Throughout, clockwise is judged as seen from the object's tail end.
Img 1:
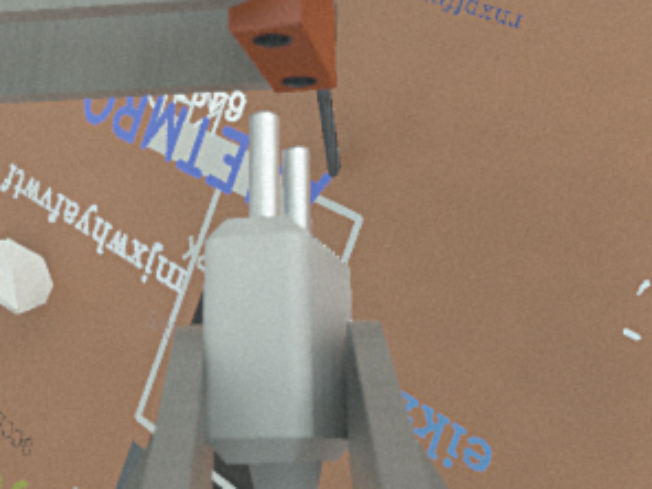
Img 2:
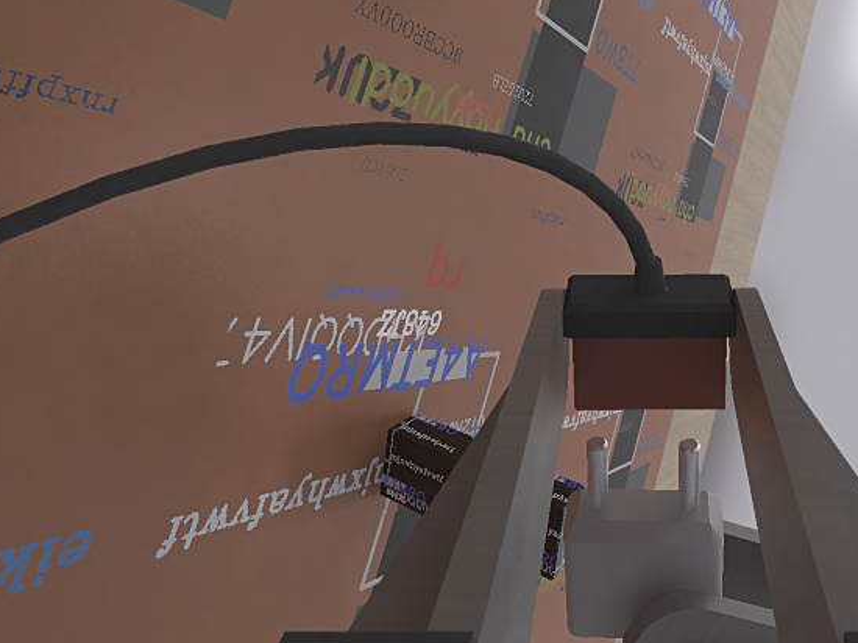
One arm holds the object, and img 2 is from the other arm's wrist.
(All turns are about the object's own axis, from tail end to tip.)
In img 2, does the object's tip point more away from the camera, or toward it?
toward
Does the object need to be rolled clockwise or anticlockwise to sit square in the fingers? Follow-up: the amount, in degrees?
clockwise, 15°
